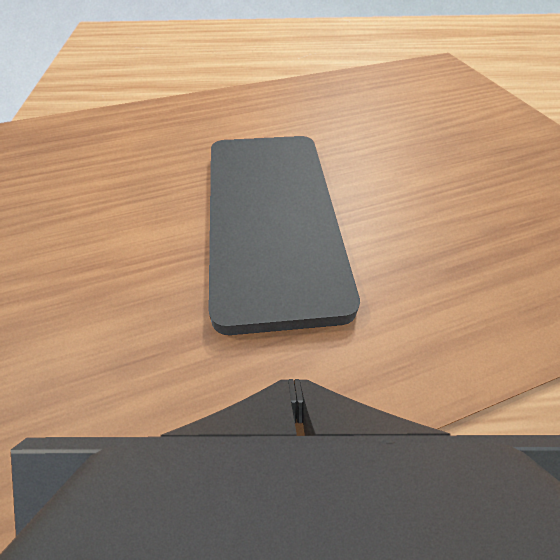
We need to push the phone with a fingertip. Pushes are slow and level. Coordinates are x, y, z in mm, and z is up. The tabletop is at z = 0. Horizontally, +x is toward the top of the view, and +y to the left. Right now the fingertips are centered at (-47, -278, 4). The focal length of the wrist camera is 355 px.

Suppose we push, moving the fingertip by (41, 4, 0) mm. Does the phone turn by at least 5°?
No

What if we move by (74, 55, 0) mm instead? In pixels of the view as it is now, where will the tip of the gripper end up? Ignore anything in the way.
(180, 243)
